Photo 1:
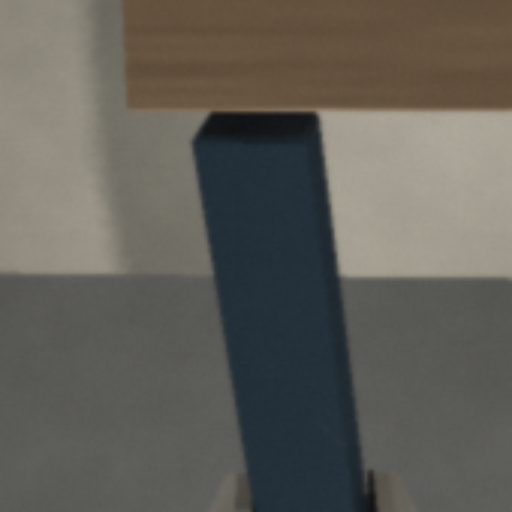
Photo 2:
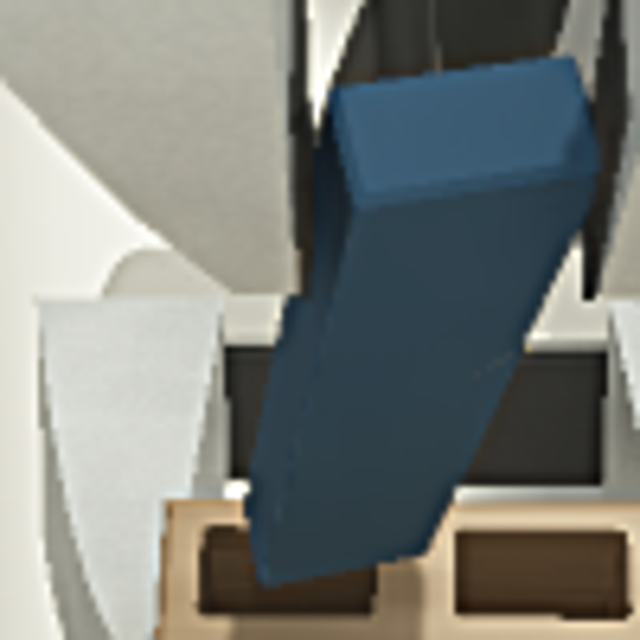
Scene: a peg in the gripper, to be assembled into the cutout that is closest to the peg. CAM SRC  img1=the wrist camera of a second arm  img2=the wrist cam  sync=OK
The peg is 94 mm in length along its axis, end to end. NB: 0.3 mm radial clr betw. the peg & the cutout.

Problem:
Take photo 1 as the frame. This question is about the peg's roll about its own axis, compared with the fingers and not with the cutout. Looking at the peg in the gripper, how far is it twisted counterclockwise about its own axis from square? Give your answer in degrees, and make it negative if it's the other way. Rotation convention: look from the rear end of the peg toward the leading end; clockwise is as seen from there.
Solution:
14

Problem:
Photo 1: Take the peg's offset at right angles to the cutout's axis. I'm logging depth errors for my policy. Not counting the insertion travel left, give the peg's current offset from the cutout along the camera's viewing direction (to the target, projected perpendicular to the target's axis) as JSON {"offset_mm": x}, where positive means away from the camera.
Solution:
{"offset_mm": -3.6}

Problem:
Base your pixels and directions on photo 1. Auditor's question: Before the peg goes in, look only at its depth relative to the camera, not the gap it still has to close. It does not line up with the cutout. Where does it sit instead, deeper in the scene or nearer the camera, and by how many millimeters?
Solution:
Nearer the camera, 3.6 mm

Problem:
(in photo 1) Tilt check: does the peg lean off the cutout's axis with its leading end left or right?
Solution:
left

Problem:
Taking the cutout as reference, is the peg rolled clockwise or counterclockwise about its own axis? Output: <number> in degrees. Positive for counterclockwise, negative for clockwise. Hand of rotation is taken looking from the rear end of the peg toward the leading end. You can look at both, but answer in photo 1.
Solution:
14

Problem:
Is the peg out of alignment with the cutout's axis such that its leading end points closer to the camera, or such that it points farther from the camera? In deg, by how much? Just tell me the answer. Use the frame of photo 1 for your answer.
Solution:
closer, 3°

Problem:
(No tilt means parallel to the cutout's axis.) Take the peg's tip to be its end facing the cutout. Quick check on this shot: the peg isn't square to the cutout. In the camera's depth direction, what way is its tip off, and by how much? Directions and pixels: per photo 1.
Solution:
Toward the camera, 3°

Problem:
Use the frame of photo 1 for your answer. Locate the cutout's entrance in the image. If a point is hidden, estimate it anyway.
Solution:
(223, 92)

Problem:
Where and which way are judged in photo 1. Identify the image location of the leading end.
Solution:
(255, 123)

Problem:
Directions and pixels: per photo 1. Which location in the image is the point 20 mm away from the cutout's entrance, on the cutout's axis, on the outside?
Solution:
(225, 201)

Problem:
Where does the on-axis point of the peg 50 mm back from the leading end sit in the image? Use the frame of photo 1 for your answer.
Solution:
(291, 373)

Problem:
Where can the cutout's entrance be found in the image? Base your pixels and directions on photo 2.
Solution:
(287, 571)

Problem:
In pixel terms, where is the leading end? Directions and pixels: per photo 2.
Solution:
(335, 530)

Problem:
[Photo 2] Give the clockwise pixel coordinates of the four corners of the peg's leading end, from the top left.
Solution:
(248, 508), (403, 479), (421, 552), (263, 583)

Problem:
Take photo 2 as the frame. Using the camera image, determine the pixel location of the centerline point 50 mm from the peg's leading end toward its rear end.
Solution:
(392, 358)

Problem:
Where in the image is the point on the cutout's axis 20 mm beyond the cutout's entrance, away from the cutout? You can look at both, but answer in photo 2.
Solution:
(281, 502)

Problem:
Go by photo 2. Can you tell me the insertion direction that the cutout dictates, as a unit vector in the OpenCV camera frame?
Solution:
[-0.02, 0.52, 0.85]

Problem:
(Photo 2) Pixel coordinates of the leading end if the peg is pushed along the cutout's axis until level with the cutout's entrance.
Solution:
(335, 544)

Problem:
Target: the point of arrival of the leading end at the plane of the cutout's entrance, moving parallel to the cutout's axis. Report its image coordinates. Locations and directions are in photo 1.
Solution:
(255, 100)

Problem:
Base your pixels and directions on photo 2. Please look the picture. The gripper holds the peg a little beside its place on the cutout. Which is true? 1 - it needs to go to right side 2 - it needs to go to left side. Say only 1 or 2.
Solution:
2

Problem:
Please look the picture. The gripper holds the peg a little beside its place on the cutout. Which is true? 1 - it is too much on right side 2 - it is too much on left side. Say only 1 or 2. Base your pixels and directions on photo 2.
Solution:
1
